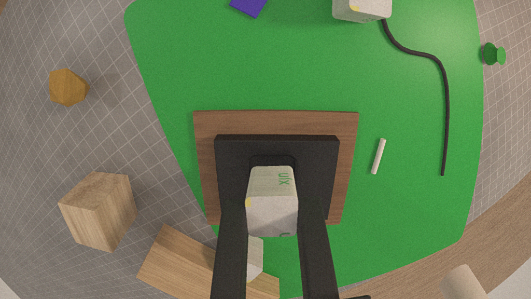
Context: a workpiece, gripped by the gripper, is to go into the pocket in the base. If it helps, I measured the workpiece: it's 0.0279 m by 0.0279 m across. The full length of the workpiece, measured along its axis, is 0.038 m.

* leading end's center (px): x=272, y=184
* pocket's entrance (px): x=272, y=178
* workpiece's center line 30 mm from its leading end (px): x=272, y=209
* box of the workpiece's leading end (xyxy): [250, 165, 292, 201]
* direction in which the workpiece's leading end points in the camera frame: [0.03, -0.35, 0.94]
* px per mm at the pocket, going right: 1.3
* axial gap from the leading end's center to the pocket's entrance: 15 mm
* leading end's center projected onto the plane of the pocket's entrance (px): x=271, y=173
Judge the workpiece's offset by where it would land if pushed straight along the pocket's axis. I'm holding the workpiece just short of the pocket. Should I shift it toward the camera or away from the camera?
I should shift it away from the camera.
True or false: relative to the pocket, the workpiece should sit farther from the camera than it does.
True
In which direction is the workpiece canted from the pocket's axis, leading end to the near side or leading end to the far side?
far side
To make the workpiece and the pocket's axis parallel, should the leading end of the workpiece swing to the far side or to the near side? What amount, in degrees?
near side, 3°
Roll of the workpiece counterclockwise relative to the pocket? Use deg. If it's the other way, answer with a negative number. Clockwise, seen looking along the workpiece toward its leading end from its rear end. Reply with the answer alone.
2
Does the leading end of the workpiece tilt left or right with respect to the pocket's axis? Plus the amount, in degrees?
right, 1°
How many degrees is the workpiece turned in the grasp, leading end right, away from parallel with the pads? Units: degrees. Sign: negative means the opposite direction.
1
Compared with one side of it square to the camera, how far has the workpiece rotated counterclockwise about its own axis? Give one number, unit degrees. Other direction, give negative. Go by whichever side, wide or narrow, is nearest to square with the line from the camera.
2
